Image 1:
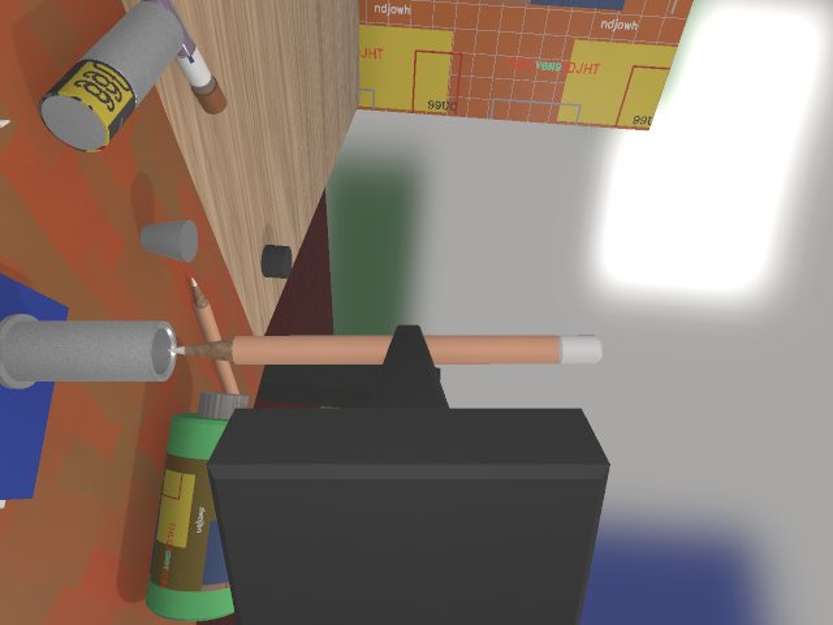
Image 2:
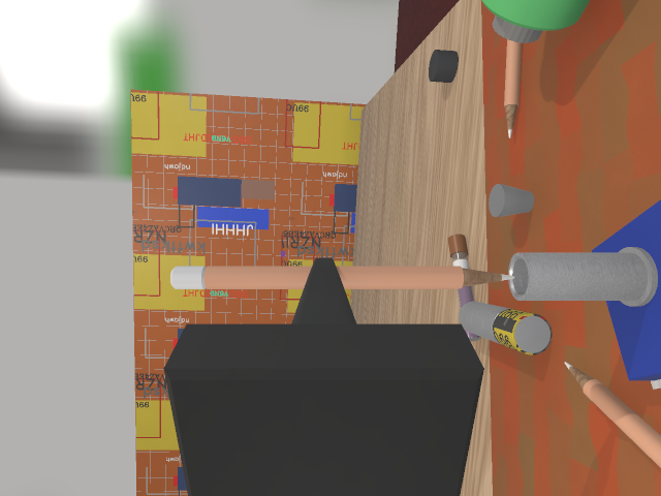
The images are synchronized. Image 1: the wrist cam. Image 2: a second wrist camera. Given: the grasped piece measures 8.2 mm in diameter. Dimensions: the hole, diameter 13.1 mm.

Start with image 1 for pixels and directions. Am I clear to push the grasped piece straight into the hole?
Yes. It's lined up and straight, so slide it straight in.
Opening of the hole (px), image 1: [163, 351]
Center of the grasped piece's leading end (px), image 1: [168, 350]
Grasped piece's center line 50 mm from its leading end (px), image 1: [345, 349]
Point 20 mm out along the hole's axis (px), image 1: [234, 351]
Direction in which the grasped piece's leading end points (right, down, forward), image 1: [-1.00, 0.00, 0.00]
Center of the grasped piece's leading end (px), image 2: [514, 277]
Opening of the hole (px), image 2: [518, 276]
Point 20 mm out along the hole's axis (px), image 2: [462, 276]
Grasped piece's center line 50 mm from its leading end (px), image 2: [373, 277]
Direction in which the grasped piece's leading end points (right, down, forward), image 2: [1.00, 0.00, 0.00]
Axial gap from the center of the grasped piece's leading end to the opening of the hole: 0.15 cm
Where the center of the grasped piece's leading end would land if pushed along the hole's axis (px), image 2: [518, 277]
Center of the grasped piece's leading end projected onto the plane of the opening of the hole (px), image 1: [163, 350]
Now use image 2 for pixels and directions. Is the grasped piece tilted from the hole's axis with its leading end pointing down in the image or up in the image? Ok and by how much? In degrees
0°
